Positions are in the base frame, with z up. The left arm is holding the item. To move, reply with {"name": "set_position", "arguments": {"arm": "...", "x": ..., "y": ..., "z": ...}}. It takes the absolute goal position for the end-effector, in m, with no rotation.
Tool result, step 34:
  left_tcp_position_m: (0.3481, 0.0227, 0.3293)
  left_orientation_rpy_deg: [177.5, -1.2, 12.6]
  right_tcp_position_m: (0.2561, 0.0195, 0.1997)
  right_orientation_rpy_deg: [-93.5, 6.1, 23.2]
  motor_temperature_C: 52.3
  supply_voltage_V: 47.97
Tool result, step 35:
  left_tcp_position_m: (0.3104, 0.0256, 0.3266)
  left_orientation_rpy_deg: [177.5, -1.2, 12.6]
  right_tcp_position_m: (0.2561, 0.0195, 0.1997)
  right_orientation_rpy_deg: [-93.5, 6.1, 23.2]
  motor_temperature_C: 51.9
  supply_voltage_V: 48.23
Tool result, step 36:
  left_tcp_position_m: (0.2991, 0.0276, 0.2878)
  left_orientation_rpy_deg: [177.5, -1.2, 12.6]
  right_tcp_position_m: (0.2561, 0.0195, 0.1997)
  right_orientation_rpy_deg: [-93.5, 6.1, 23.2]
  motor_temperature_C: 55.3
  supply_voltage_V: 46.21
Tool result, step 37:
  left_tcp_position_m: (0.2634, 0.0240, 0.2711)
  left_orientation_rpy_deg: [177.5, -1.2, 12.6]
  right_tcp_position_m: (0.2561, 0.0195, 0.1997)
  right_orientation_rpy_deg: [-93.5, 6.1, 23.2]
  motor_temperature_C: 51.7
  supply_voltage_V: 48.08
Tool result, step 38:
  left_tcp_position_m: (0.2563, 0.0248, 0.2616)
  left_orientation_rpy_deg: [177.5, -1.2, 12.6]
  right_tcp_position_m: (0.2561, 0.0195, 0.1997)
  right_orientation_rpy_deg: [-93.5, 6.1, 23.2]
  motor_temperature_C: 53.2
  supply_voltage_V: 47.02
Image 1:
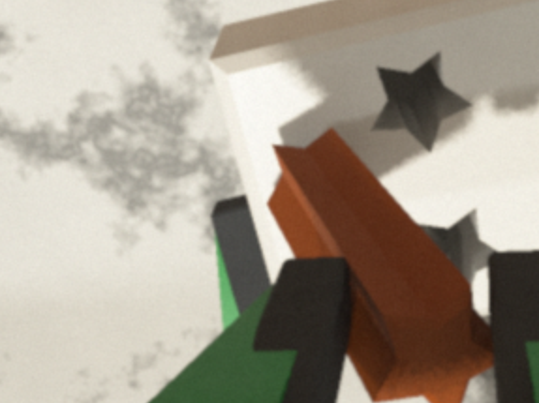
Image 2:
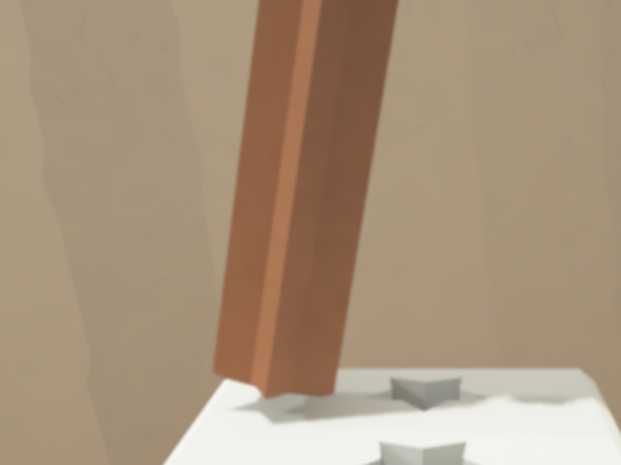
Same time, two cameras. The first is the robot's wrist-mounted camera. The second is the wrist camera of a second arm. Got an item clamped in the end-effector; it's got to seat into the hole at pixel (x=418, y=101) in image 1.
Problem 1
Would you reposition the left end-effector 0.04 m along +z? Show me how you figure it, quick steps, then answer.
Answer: Now at (0.2563, 0.0248, 0.2616)
Move by (0.0000, 0.0000, 0.0400)
x: 0.2563 + 0.0000 = 0.2563
y: 0.0248 + 0.0000 = 0.0248
z: 0.2616 + 0.0400 = 0.3016
Final answer: {"name": "set_position", "arguments": {"arm": "left", "x": 0.2563, "y": 0.0248, "z": 0.3016}}
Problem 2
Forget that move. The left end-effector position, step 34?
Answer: (0.3481, 0.0227, 0.3293)
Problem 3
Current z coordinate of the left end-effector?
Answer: 0.2616
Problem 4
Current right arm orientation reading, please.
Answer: [-93.5, 6.1, 23.2]
